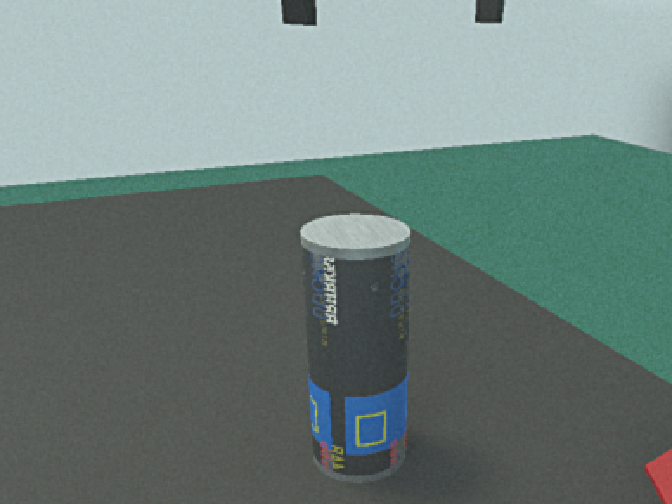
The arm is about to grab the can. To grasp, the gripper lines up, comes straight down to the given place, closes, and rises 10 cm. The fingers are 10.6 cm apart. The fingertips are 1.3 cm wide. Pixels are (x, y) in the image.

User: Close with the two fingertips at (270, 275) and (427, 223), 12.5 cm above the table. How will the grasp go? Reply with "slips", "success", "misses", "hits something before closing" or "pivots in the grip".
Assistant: success
